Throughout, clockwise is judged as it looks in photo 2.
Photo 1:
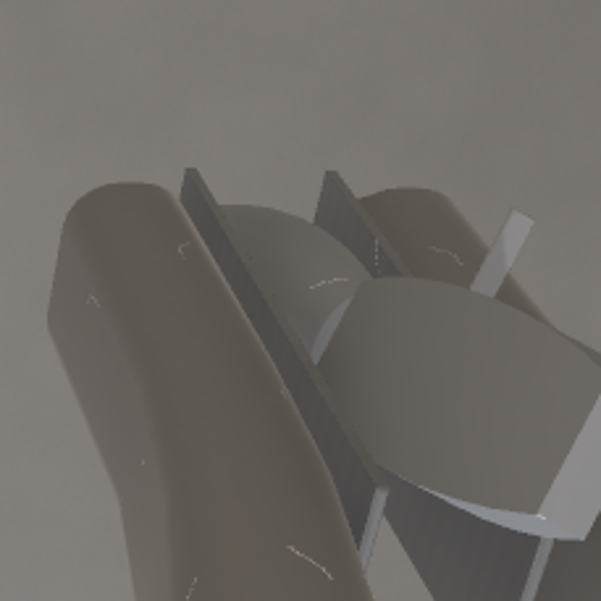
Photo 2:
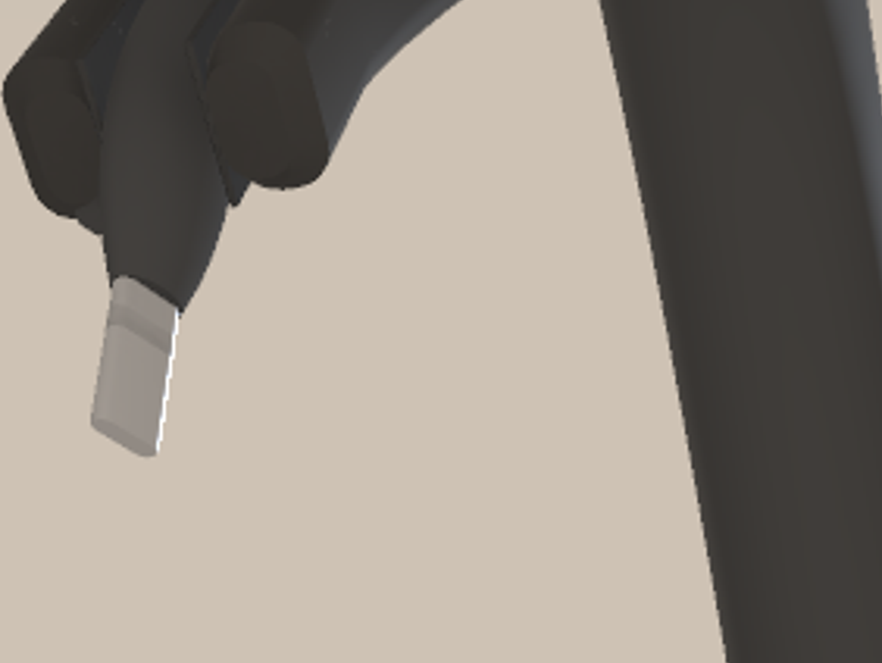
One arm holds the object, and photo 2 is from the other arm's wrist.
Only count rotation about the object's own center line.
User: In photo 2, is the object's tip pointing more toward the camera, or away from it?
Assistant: toward
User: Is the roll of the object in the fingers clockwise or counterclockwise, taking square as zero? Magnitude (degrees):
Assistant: counterclockwise, 26°
